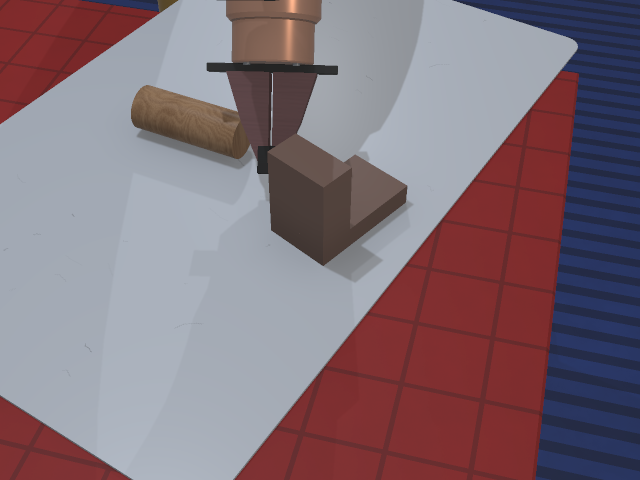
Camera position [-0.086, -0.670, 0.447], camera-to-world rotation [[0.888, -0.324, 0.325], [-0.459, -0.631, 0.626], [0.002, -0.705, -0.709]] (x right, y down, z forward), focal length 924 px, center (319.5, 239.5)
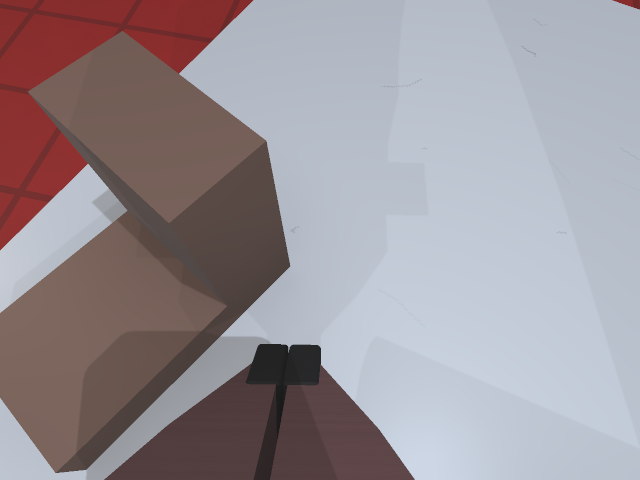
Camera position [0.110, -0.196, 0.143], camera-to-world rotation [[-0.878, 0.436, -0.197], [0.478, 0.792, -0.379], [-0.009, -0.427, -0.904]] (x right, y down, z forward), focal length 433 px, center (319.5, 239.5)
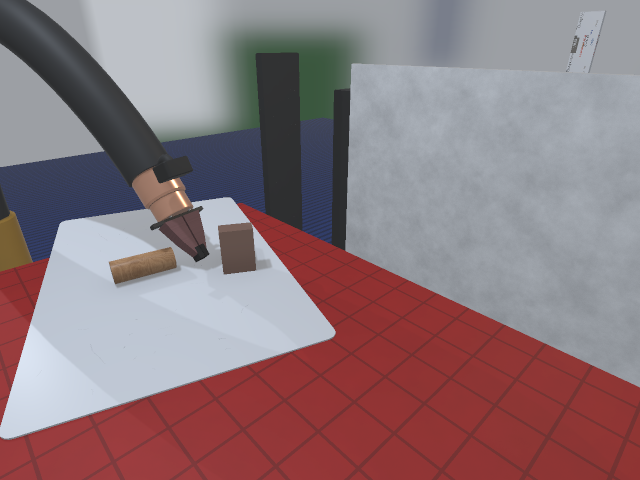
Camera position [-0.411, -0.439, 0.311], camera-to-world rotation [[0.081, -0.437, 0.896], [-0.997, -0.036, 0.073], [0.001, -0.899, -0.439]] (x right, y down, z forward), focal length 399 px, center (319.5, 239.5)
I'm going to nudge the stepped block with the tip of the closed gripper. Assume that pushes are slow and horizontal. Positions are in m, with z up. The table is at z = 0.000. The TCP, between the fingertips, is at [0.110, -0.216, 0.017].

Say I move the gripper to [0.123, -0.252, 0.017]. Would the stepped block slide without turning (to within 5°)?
Yes

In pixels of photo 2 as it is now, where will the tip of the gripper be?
[199, 287]

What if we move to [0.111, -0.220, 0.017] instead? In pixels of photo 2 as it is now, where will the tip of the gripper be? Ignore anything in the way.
[282, 363]

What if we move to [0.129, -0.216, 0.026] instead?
[222, 407]

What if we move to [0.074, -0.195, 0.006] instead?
[428, 382]
